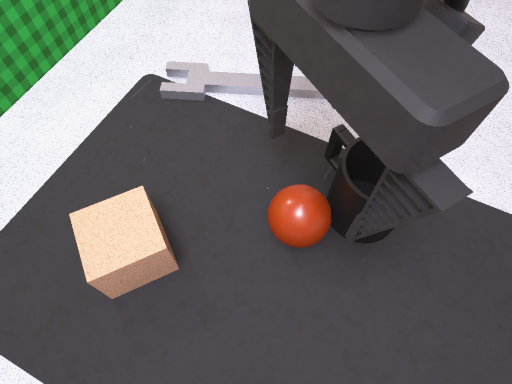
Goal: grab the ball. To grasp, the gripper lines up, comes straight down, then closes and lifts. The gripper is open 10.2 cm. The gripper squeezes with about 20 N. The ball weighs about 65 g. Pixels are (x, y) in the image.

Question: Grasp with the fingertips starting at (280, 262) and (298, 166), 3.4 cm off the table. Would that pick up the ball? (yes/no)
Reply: yes
